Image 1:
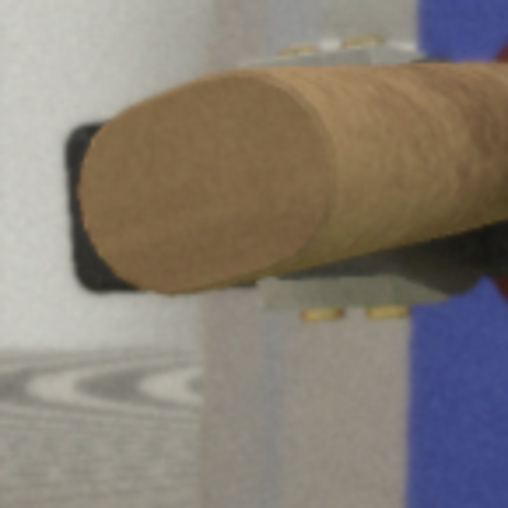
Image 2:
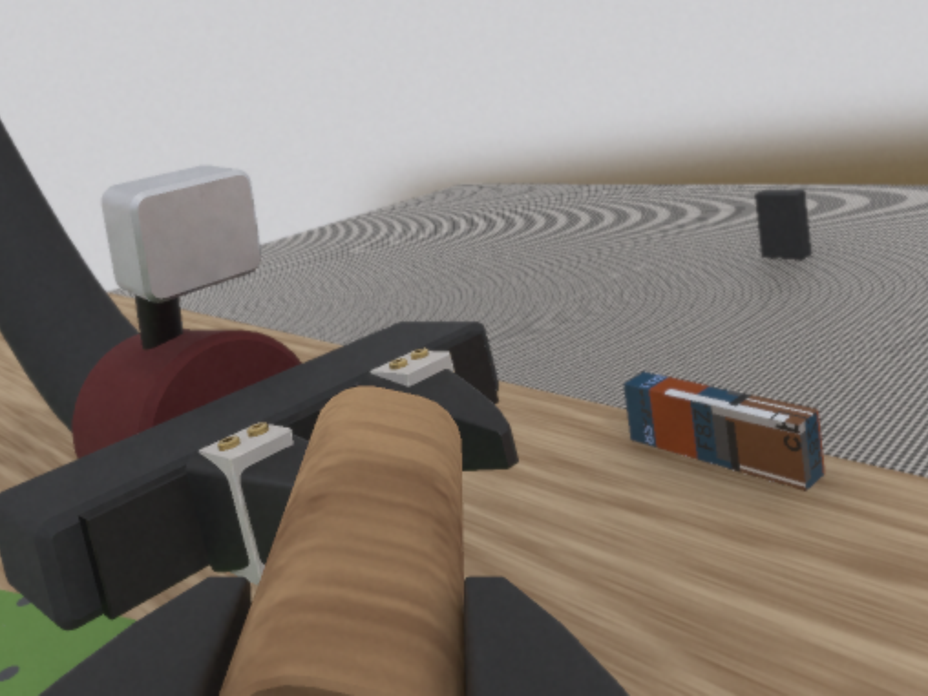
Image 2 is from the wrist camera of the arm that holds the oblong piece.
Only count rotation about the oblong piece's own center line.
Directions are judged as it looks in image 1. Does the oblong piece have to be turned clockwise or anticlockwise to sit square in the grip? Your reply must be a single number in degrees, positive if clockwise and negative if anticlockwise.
13
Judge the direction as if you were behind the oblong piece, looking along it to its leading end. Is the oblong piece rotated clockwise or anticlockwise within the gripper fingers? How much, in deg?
clockwise, 13 degrees
